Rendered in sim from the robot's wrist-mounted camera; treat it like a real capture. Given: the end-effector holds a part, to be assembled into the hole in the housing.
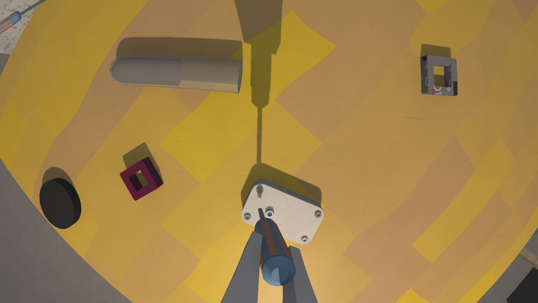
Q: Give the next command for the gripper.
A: Swing the part's tail end 4.7° to the left and 9.6° away from the viewer, pivoting on its tip. Move the part 7.0 mm to the right and 5.5 mm away from the viewer. Then push it straight in.
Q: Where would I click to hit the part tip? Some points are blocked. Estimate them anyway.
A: (260, 209)
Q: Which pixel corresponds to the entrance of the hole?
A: (269, 214)
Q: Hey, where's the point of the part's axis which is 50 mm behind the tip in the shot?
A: (265, 228)
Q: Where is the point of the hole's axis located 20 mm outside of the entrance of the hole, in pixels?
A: (270, 225)
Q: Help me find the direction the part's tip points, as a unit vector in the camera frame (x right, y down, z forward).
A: [-0.10, 0.00, 0.99]
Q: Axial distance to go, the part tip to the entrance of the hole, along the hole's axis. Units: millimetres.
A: 5.3 mm
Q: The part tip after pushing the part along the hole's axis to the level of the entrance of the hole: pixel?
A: (260, 207)
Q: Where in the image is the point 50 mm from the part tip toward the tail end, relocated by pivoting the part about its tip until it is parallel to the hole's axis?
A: (257, 242)
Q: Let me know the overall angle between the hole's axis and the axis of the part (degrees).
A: 10.6°
